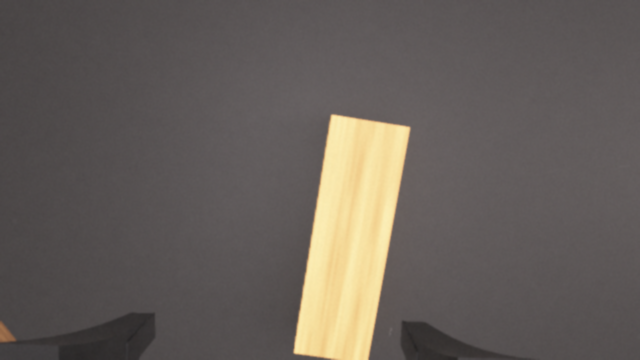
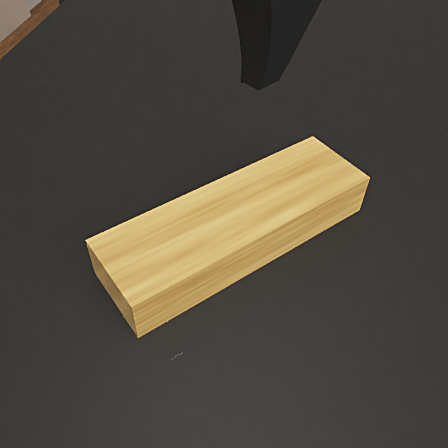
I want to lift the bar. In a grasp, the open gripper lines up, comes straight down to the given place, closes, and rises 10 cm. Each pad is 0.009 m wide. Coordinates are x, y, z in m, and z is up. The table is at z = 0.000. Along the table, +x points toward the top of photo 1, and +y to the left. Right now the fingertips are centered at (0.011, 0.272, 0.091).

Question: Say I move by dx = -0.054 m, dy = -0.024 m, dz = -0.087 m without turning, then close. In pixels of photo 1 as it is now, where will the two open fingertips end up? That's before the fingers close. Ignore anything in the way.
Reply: (265, 340) and (406, 344)

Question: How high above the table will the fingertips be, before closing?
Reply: 0.004 m

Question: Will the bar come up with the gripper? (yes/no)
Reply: yes

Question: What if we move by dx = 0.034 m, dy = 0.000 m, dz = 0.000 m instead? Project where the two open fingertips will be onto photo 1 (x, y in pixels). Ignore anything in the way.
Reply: (150, 224) and (403, 232)

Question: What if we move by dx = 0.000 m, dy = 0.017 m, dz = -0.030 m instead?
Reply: (145, 288) and (344, 295)

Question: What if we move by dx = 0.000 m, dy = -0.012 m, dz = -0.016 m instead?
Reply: (205, 303) and (423, 310)

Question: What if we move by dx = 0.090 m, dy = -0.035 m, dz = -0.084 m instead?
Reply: (282, 82) and (436, 88)
